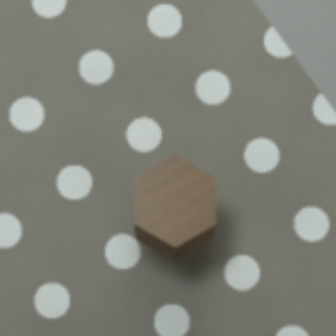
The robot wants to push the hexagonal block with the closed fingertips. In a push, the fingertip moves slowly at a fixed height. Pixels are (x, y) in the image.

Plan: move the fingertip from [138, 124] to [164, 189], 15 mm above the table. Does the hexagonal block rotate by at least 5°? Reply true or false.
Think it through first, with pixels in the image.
In the image, it goes mostly down.
The center of mass is at [174, 209].
The push's line passes through the center of mass.
Pushing down, through the center of mass, slides it with almost no turn.
Answer: false
